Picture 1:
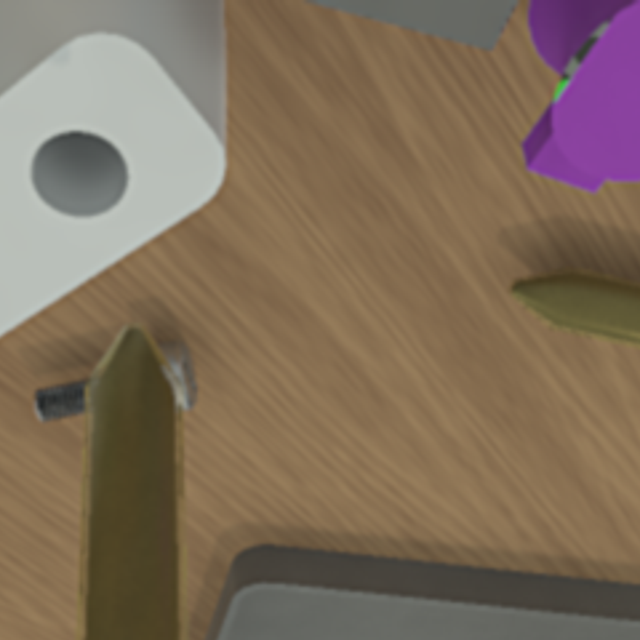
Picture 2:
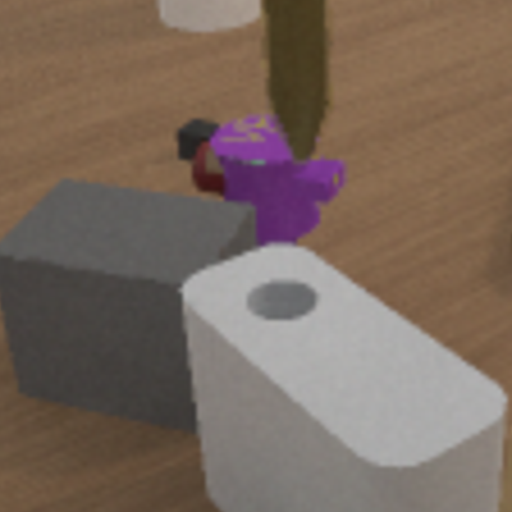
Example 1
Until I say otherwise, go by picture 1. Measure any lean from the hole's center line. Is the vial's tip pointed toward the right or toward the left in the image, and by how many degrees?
Toward the left, 2°
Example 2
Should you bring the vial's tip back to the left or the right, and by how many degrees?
The right, 2°
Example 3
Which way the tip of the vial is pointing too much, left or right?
It points too much to the left.
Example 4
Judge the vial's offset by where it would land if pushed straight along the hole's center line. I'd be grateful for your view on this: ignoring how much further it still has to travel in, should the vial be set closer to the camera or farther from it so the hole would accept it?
closer
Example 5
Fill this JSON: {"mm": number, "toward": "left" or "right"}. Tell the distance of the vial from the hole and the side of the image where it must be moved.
{"mm": 9, "toward": "left"}
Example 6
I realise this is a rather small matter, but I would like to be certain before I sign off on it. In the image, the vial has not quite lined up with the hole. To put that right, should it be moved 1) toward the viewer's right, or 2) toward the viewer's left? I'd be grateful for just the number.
2
